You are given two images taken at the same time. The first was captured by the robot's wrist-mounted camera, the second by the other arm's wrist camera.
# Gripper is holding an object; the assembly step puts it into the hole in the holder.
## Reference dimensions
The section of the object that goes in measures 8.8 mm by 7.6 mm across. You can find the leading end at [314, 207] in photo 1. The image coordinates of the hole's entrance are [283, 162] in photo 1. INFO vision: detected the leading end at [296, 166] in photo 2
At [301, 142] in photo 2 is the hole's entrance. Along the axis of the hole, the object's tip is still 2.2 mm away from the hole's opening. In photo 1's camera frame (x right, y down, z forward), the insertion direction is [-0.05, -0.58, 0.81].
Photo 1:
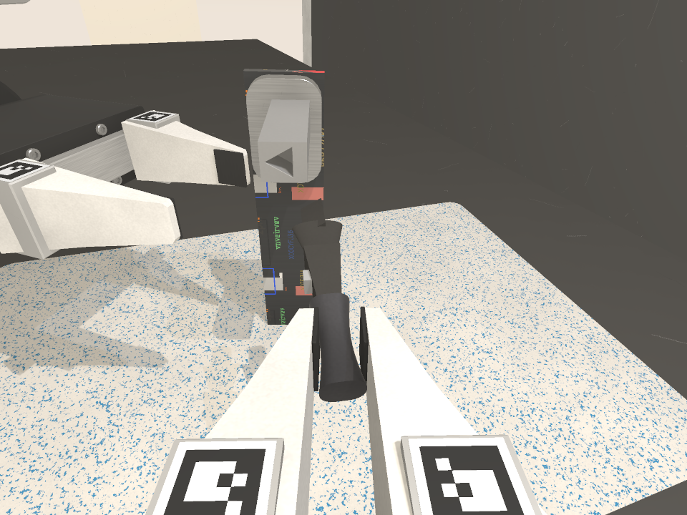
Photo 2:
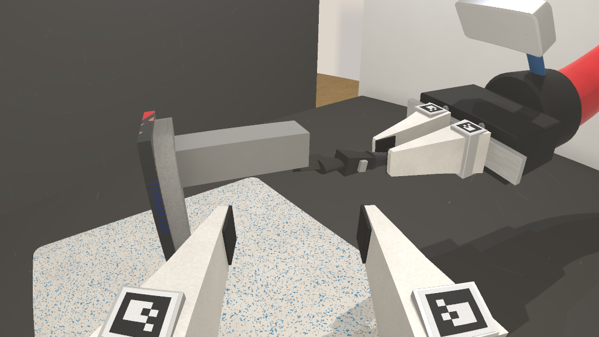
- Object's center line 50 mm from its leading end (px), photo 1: [331, 314]
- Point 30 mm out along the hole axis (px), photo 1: [275, 203]
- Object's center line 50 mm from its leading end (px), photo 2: [374, 160]
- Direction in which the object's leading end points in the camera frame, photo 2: [-0.87, 0.07, -0.49]
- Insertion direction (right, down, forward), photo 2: [-0.92, 0.15, -0.35]
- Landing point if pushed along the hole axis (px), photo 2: [291, 166]
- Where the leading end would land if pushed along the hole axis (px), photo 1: [314, 204]
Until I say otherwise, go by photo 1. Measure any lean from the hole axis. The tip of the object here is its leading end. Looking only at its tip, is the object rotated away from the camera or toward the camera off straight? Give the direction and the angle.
Toward the camera, 7°
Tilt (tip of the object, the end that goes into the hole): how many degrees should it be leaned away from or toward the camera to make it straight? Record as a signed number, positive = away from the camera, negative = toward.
7°
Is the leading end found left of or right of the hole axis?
Right
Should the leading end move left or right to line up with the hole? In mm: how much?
Left, 12.4 mm
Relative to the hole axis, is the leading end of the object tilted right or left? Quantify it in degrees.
Left, 7°
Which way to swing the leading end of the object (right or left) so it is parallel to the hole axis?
Right
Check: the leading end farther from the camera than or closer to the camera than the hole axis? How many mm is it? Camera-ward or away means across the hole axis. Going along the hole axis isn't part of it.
Farther, 15.1 mm
